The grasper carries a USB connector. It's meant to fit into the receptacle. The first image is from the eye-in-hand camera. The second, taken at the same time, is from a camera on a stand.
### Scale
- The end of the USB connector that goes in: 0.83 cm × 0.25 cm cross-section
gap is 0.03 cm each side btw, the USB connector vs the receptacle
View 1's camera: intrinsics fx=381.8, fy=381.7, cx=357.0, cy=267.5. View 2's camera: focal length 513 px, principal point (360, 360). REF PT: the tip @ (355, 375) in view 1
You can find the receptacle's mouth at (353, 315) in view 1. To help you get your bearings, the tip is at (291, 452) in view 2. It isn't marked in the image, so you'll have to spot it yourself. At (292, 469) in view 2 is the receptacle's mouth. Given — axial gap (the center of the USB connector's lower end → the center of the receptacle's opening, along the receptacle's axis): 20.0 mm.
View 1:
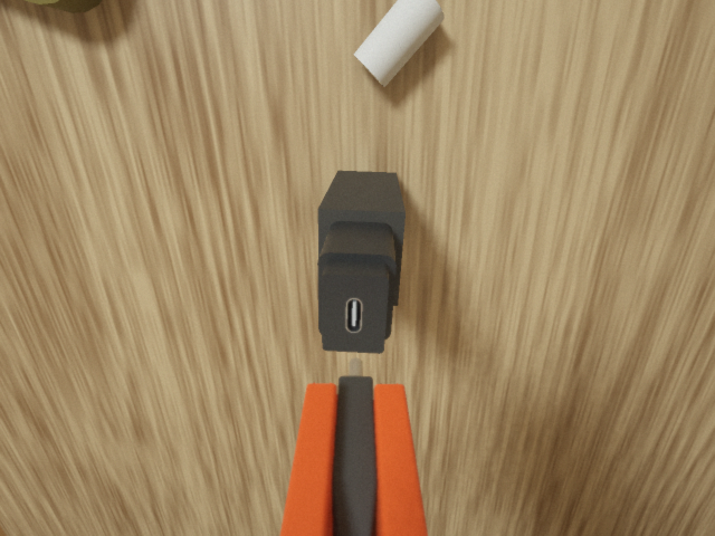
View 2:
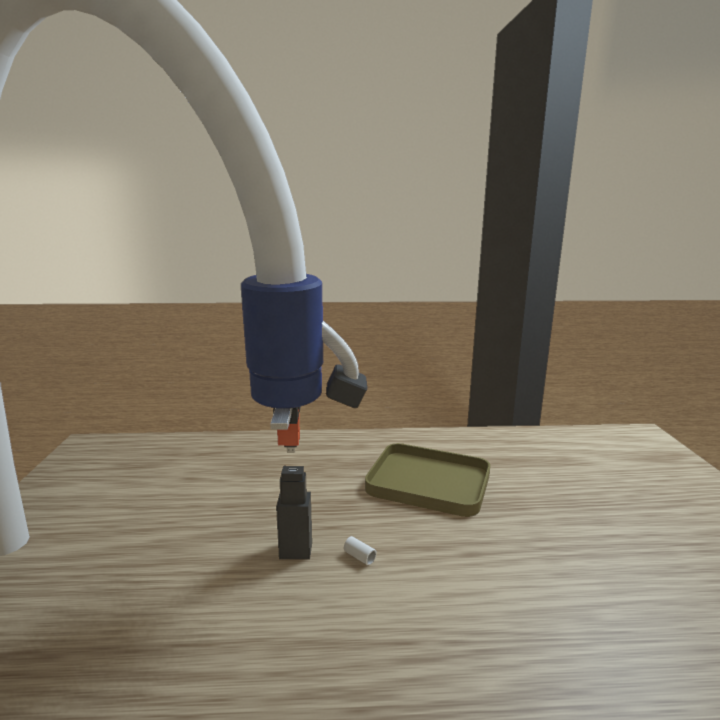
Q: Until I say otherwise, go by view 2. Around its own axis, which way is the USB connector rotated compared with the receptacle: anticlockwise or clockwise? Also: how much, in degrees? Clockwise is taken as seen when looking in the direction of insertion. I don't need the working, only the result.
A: 1° anticlockwise

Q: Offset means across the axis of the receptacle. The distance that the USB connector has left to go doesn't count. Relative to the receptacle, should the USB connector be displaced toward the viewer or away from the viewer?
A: Away from the viewer

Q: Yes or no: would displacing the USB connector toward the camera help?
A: No
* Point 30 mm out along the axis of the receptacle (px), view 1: (343, 412)
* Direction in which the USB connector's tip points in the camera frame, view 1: [0.00, -0.41, 0.91]
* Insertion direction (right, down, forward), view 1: [0.05, -0.41, 0.91]
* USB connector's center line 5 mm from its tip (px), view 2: (290, 447)
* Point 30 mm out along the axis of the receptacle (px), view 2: (291, 442)
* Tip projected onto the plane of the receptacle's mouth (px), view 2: (291, 470)
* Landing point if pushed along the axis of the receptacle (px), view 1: (360, 318)
